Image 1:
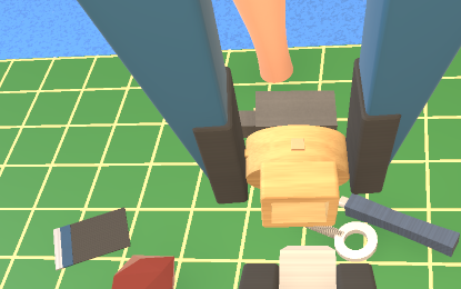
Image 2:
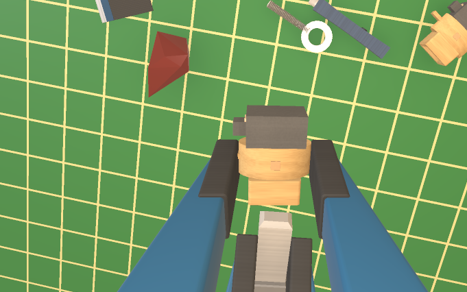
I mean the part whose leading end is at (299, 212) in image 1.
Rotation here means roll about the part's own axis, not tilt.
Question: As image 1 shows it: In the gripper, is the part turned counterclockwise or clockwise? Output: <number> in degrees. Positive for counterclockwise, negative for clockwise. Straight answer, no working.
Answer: -3
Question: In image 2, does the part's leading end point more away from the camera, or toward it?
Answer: away
